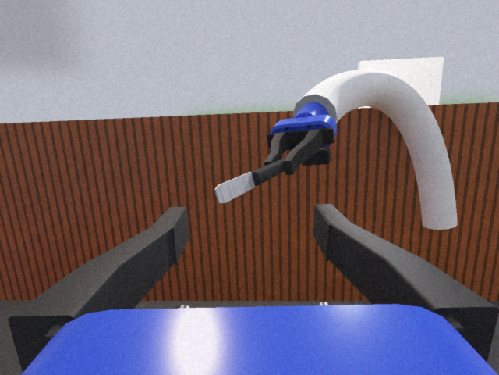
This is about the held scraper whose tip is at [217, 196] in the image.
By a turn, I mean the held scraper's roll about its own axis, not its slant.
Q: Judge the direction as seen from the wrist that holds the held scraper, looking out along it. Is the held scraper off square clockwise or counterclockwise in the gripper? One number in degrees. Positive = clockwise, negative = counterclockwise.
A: 10
